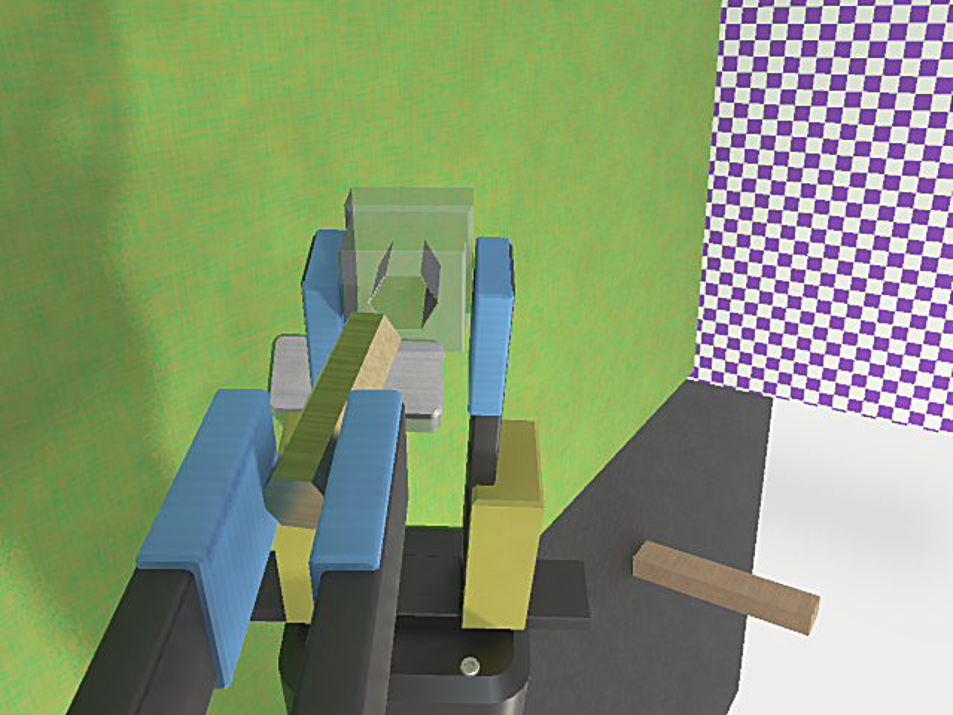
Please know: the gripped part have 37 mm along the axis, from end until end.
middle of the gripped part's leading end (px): (370, 335)
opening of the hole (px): (403, 303)
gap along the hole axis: 14.3 mm
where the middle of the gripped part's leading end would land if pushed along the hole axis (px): (379, 297)
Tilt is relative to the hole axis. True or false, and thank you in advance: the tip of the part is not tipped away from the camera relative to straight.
True
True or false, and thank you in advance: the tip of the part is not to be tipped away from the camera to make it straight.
False
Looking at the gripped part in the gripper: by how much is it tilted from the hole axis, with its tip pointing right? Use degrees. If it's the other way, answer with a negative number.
7.3
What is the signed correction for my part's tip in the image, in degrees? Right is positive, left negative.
-7.3°
